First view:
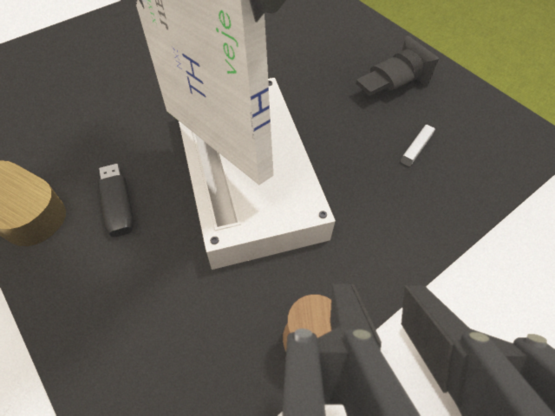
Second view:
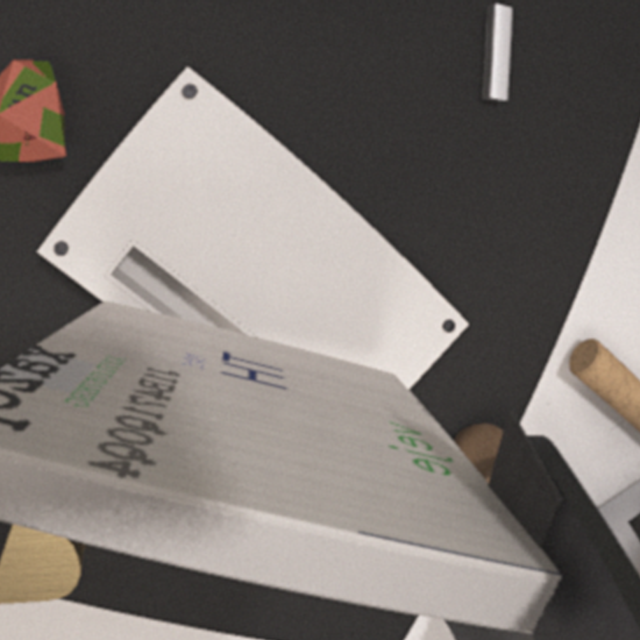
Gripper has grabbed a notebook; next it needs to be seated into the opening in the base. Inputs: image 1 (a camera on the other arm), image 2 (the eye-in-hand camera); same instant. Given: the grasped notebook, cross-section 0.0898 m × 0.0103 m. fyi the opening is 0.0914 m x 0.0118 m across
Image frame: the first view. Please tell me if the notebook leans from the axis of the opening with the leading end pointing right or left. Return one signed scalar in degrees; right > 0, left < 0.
1
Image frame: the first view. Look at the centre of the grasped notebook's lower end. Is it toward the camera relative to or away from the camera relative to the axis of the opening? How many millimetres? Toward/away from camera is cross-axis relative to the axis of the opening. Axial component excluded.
Away, 0.3 mm
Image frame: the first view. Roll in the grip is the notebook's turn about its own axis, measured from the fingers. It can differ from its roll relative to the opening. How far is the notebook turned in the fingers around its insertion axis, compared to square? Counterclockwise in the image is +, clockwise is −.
-14°
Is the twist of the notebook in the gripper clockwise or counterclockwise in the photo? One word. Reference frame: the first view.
clockwise
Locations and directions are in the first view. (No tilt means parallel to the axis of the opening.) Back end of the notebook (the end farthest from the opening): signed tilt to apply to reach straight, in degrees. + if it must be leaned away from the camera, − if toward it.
-8°
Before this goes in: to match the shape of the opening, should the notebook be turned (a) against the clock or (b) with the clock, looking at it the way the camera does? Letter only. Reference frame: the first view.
b
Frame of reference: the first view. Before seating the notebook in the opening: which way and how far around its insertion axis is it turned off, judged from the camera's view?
counterclockwise 26°
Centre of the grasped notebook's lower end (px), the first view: (216, 142)
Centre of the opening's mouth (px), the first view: (212, 163)
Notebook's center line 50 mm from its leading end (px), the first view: (200, 62)
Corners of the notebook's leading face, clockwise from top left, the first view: (168, 112), (180, 106), (272, 177), (259, 185)
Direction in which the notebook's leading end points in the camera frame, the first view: [0.03, 0.65, 0.76]
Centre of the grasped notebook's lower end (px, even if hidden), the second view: (247, 351)
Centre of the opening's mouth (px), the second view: (232, 346)
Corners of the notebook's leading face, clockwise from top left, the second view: (106, 303), (391, 375), (383, 401), (101, 330)
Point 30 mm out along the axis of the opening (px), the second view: (242, 375)
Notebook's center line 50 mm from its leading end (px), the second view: (247, 397)
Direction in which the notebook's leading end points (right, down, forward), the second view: [0.00, -0.34, 0.94]
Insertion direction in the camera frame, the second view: [-0.11, -0.41, 0.90]
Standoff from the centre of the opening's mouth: 18.1 mm
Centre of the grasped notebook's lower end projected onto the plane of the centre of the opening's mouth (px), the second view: (241, 336)
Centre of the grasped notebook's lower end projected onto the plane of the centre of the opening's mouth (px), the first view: (219, 162)
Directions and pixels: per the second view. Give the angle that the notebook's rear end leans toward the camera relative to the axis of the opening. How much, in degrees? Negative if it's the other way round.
7
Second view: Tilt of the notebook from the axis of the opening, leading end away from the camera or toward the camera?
Away
